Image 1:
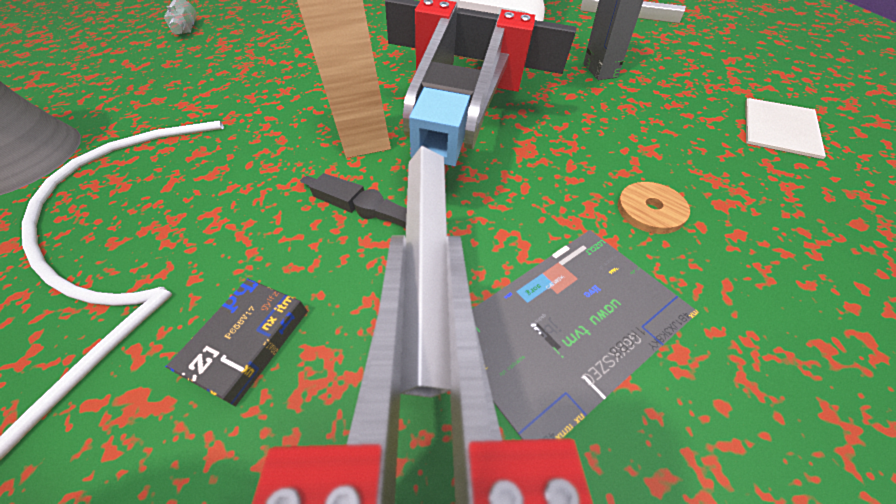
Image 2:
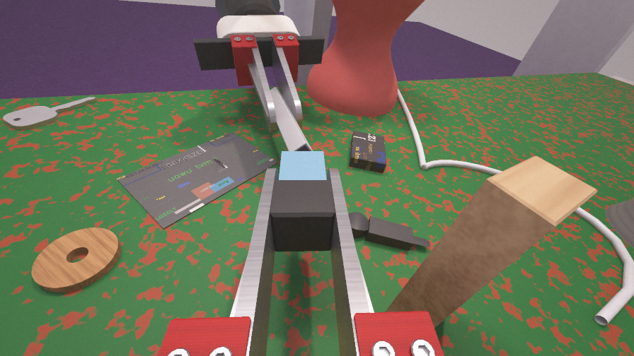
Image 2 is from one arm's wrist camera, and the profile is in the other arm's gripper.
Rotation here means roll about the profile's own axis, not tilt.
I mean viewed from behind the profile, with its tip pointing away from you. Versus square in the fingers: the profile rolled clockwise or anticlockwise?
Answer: Clockwise
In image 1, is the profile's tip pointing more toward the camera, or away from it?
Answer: Away
